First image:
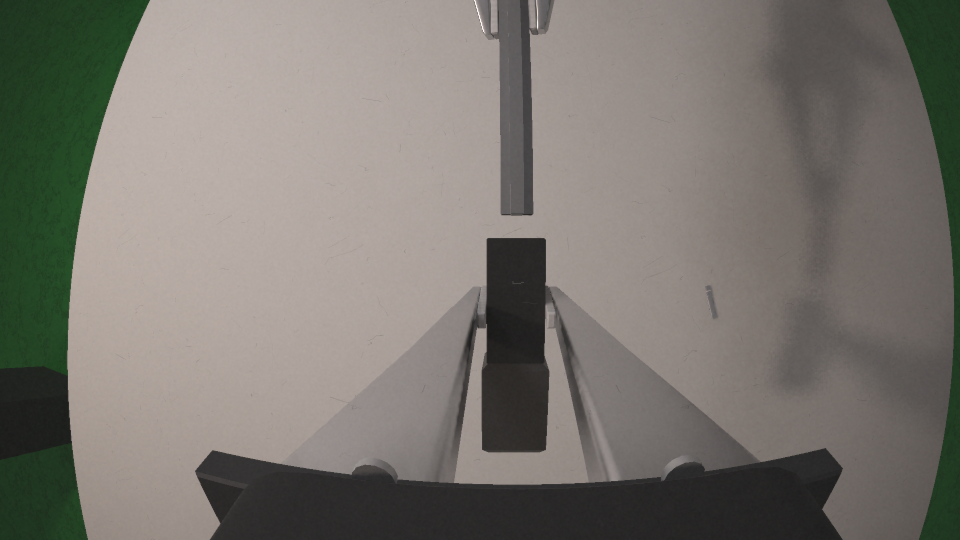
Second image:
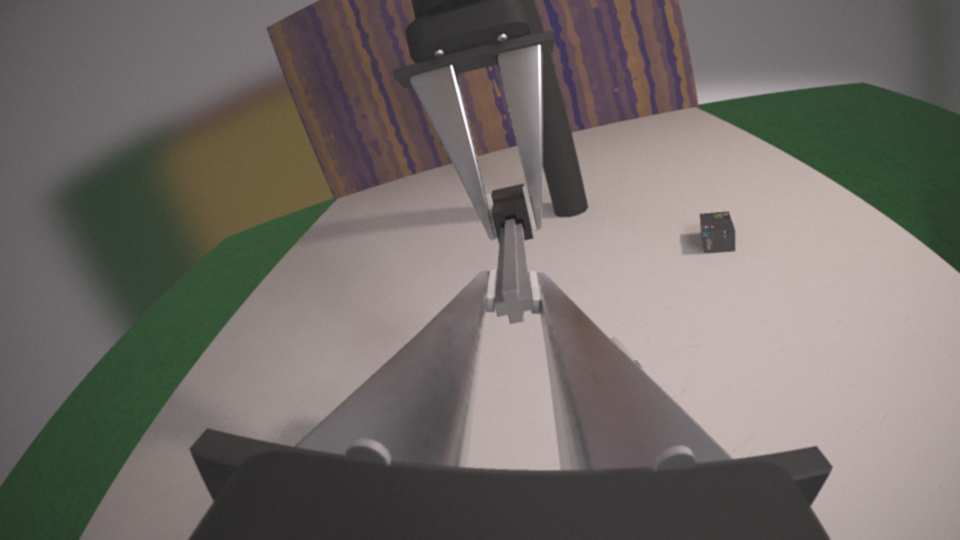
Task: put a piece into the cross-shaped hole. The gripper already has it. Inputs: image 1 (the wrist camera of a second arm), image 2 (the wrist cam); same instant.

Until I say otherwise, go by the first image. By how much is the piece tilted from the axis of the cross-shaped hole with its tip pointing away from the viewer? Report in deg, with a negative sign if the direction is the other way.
0.0
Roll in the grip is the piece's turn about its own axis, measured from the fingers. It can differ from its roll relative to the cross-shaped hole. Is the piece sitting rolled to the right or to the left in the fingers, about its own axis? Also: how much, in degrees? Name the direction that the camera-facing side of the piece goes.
right, 14.5°
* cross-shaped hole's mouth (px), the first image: [515, 237]
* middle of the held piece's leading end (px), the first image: [516, 215]
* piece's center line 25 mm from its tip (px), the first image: [516, 136]
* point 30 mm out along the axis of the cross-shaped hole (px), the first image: [514, 142]
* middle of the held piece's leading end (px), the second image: [512, 229]
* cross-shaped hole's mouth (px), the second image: [512, 225]
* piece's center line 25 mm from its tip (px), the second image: [512, 244]
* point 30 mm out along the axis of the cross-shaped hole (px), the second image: [513, 242]
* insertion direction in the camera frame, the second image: [0.06, -0.32, 0.94]
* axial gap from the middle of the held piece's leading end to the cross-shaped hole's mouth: 7 mm
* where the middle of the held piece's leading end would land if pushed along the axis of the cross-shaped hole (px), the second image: [511, 226]
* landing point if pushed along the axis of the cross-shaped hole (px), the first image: [516, 237]
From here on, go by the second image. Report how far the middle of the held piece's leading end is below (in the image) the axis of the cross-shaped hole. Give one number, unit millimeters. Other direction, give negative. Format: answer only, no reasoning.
0
